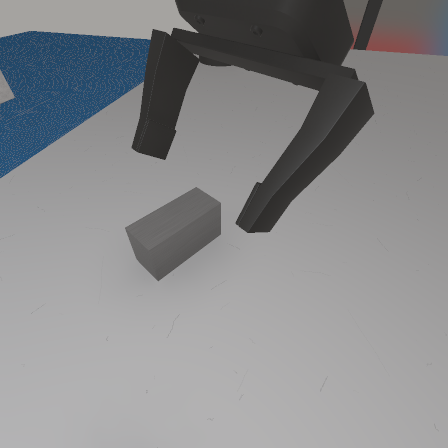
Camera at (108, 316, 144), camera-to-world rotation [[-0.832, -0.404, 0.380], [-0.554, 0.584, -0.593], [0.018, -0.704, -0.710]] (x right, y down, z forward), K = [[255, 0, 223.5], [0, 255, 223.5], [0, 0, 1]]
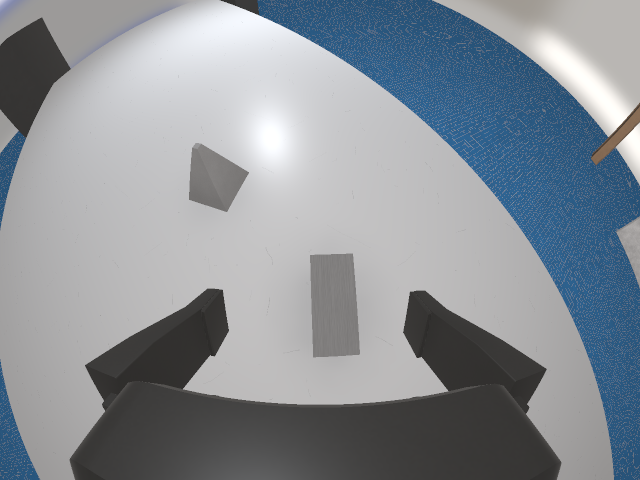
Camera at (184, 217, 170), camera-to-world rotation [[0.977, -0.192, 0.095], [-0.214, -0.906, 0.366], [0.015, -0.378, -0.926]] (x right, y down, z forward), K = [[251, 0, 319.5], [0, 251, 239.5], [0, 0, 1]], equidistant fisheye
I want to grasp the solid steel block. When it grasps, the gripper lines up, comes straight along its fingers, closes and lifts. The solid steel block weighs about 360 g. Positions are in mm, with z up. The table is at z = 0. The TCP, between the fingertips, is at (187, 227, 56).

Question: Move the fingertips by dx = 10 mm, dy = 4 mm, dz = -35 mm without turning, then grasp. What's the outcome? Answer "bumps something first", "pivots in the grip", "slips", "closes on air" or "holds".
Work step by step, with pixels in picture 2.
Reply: Open fingertips: (261, 307) and (400, 307)
Their height above the table: 21 mm
Way in: clear.
The fingers overlap it by 20 mm from their tips.
Width at the pads: 25 mm
Once gripped, the pads press on it head-on.
Weight: about 360 g
Center of mass: (332, 307)
The pads can hold that.
Answer: holds
